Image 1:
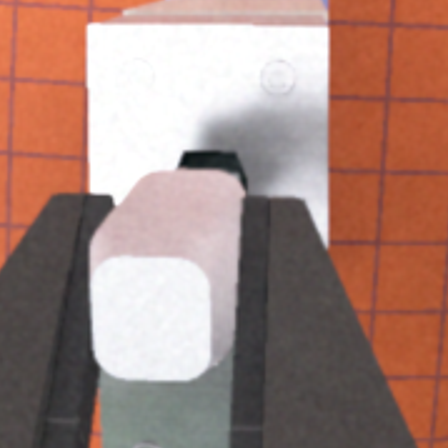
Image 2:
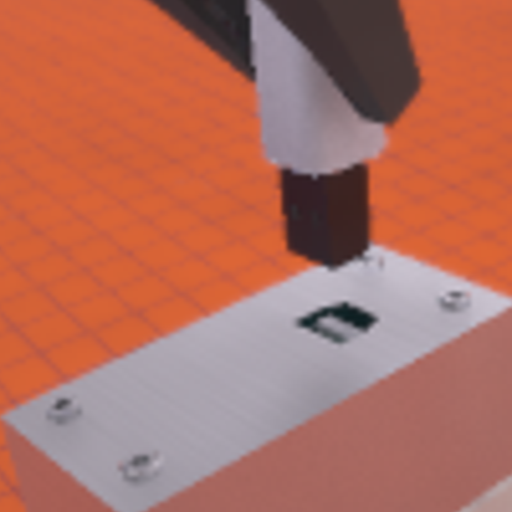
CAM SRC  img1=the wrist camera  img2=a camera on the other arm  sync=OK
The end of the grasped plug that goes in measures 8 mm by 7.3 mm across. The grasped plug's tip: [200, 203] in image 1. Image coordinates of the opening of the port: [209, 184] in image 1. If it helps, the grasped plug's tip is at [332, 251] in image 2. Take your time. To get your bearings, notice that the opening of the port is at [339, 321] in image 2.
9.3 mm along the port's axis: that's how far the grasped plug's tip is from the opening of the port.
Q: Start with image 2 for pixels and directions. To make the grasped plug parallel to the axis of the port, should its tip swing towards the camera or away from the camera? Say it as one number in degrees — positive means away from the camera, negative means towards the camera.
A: 0
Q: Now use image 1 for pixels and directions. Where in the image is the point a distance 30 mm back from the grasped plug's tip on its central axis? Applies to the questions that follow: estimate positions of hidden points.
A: [164, 288]
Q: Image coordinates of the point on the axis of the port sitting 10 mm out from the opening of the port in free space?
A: [201, 204]
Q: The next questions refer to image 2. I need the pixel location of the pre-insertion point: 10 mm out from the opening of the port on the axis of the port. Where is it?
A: [333, 245]
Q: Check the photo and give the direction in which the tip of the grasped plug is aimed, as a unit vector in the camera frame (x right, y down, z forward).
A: [0.06, 0.86, 0.51]
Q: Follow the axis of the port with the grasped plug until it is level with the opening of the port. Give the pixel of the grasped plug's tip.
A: [338, 321]
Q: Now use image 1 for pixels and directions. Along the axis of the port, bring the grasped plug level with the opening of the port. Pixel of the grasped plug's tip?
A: [208, 184]
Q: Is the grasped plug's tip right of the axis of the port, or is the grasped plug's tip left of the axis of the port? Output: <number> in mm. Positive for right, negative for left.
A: 0
